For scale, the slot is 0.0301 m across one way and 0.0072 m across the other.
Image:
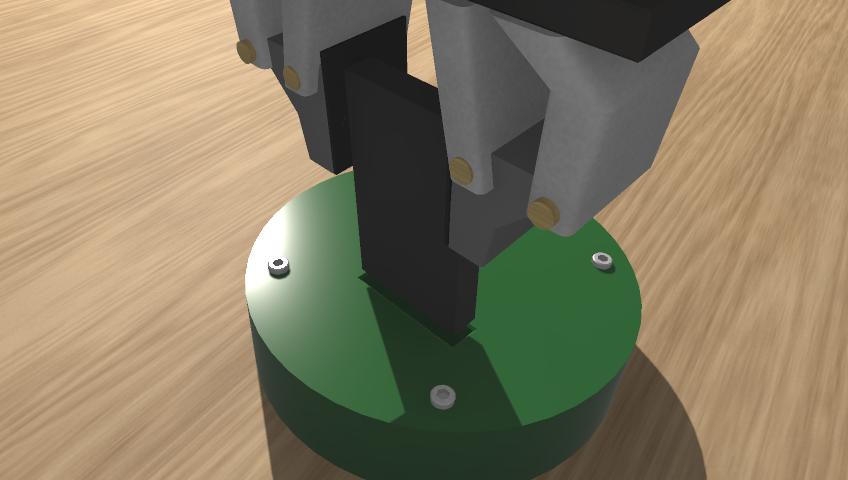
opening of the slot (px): [415, 302]
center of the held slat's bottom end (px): [416, 293]
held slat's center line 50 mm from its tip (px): [414, 105]
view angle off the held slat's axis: 42°
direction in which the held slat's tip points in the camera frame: [0.00, 0.73, 0.68]
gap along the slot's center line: 3 mm
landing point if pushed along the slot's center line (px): [415, 302]
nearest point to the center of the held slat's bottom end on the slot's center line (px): [415, 293]
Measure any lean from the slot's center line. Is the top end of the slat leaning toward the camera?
Yes
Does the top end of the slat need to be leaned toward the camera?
No
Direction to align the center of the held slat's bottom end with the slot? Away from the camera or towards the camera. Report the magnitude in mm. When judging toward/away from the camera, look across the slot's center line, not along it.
0 mm
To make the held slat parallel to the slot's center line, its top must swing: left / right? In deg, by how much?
right, 4°
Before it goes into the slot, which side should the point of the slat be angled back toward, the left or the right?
It should be angled back toward the left.
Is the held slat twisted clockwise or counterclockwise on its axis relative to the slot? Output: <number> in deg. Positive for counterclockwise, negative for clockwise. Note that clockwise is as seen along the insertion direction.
0
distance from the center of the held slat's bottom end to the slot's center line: 0 mm
